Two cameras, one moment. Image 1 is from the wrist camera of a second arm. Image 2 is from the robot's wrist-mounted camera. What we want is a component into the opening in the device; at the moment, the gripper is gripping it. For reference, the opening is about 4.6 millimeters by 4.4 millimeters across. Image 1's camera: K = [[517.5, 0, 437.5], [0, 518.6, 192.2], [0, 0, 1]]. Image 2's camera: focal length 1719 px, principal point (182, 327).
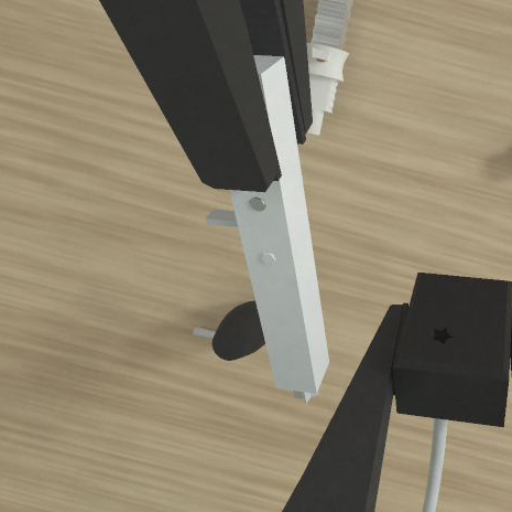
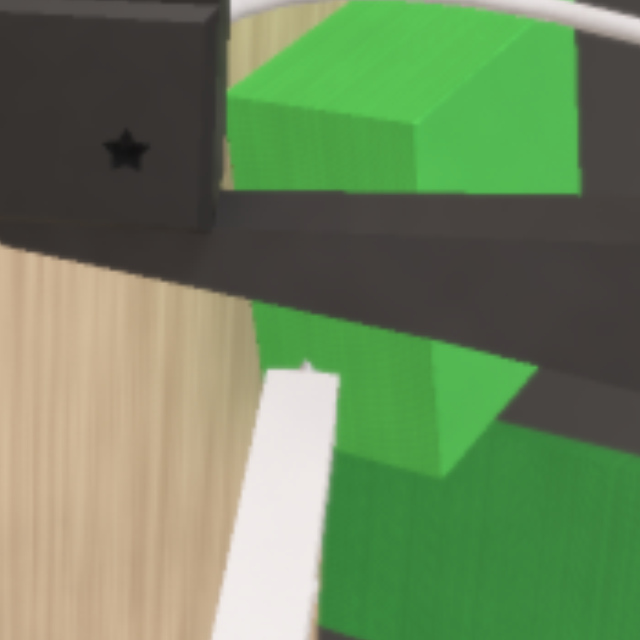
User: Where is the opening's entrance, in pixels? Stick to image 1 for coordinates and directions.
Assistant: (441, 335)

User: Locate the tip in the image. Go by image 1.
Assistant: (307, 393)

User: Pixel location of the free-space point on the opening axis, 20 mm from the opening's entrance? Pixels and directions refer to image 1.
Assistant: (441, 259)

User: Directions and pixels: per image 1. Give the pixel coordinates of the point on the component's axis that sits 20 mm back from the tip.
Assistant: (291, 309)

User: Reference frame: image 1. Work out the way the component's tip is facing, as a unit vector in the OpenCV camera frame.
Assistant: [-0.01, 0.85, 0.52]

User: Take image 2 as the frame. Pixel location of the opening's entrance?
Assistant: (126, 151)

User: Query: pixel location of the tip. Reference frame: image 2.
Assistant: (305, 378)

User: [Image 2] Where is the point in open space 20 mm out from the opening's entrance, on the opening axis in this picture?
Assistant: (93, 250)

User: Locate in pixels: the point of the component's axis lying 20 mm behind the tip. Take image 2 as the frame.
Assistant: (286, 495)

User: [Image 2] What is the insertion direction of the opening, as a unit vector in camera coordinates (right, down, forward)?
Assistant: [0.11, -0.48, 0.87]

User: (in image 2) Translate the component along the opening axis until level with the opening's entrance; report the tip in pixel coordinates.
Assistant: (306, 369)

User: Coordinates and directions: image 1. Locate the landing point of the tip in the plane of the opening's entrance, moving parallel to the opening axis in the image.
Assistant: (308, 398)

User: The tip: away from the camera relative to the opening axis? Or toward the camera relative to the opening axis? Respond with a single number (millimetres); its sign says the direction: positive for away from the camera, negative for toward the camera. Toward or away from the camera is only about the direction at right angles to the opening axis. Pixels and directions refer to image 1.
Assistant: -9.6

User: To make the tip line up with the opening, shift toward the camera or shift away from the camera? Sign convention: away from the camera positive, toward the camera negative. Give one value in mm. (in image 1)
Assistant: 9.6

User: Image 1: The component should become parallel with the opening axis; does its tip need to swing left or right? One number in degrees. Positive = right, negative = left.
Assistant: 1.3

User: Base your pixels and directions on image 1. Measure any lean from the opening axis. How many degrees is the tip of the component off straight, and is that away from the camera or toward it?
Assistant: 2.0°, toward the camera
